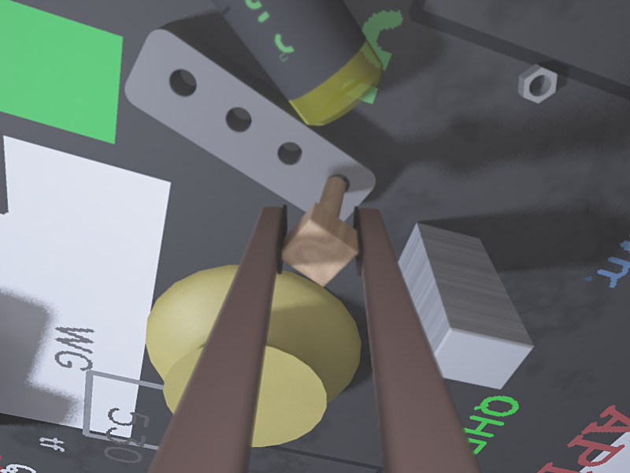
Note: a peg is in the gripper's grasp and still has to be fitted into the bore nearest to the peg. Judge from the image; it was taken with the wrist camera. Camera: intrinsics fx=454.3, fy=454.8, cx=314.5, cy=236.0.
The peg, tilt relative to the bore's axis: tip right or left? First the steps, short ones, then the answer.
Tip at (335, 186)
30 mm back along its center line: (322, 236)
If it were straight, that would be at (337, 235)
The difference has a component of 15.2 px left
At about 3.59 px/mm, that's 15.2 / 3.59 = 4.2 mm
Its rear end leans asin(4.2 / 30) = 8° that way, so its tip points right
Answer: right
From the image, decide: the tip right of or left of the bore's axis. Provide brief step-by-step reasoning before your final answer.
Tip at (335, 186), bore at (337, 185)
Gap along the axis ≈ 0.6 mm
Pushed straight in, it lands at (335, 185)
Its miss has a component of 2.5 px left
Scale that way ≈ 3.0 px/mm
Offset = 2.5 / 3.0 = 0.8 mm
Answer: left
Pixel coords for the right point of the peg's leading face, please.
(345, 186)
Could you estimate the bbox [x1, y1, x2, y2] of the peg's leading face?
[324, 176, 345, 195]
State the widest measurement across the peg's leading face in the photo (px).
21 px
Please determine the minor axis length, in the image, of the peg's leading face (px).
19 px
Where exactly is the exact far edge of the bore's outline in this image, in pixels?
(338, 195)
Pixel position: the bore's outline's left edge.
(325, 185)
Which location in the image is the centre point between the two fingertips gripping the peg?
(320, 217)
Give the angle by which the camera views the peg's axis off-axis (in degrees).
28°
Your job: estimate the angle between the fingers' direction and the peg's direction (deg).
8°
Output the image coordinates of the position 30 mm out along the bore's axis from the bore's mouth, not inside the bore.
(340, 234)
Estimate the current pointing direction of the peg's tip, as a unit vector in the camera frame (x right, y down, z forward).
[0.16, -0.55, 0.82]
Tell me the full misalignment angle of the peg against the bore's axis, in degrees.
8°
